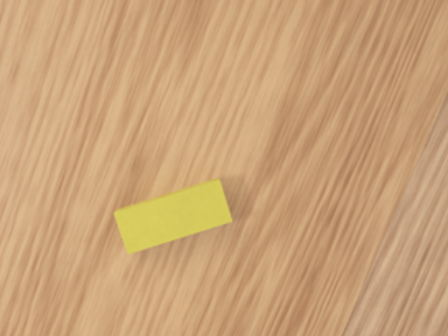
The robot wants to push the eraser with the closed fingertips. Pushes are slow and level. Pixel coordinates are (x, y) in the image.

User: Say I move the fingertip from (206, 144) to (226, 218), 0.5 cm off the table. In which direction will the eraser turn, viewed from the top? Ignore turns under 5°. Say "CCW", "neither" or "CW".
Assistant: CW
